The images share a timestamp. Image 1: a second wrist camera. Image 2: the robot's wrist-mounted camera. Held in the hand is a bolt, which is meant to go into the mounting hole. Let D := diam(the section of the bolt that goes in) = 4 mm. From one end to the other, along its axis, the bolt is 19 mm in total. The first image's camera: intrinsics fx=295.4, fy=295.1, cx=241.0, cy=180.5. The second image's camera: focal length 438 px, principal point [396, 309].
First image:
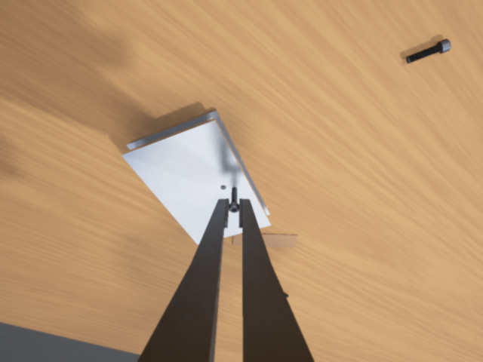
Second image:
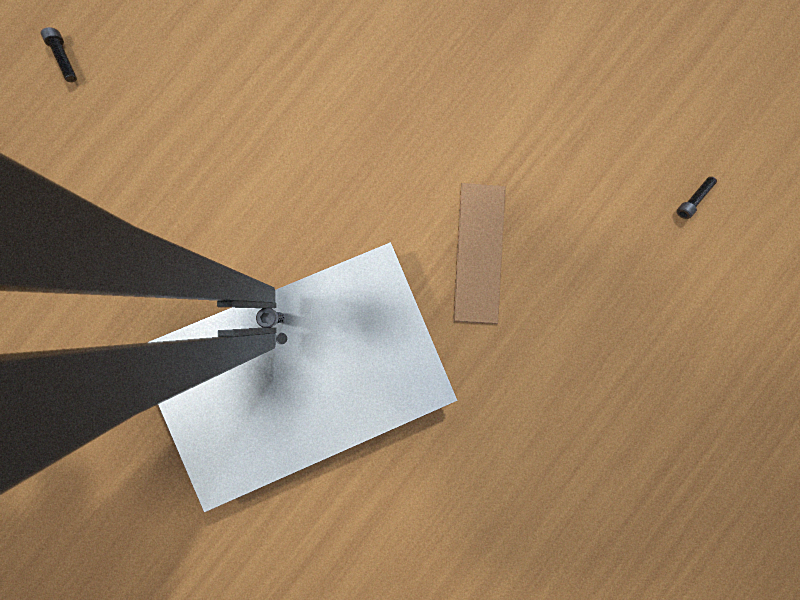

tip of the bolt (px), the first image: [234, 188]
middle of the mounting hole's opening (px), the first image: [223, 187]
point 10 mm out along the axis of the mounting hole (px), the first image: [222, 198]
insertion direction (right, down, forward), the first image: [-0.01, -0.67, 0.74]
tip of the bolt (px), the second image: [278, 317]
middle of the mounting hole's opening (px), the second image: [281, 338]
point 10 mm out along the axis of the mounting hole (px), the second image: [275, 339]
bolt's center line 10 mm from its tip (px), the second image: [272, 317]
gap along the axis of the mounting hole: 2 mm
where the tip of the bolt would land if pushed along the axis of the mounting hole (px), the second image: [280, 317]
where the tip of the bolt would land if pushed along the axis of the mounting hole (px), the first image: [234, 186]
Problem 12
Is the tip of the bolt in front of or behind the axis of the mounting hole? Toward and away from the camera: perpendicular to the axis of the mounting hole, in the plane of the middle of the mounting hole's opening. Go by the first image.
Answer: in front
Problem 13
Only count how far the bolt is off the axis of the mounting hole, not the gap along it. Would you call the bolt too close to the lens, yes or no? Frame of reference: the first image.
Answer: Yes
